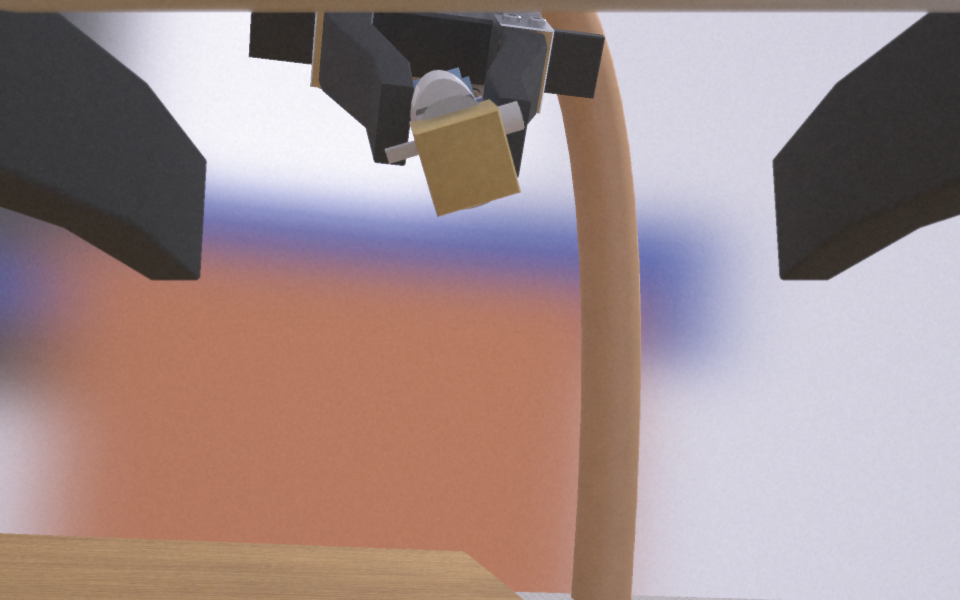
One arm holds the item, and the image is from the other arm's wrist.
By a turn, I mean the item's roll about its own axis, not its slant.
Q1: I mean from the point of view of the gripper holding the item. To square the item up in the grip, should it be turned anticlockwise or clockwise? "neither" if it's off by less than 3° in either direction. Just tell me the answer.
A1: anticlockwise
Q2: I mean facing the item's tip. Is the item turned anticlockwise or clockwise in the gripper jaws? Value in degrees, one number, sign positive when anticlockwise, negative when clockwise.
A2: 23
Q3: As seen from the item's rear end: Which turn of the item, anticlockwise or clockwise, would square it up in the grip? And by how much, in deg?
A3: 23° anticlockwise
